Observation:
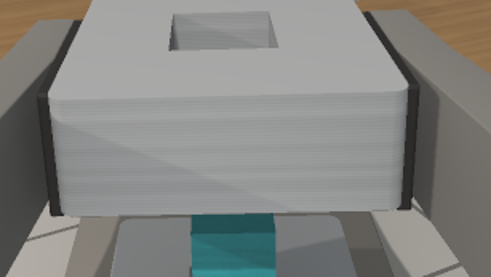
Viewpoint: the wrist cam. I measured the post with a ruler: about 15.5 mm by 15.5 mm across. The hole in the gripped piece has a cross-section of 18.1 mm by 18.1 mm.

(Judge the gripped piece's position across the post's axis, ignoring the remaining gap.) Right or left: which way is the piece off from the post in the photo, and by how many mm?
Left, 1.0 mm

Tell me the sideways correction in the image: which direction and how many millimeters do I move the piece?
Right, 1.0 mm
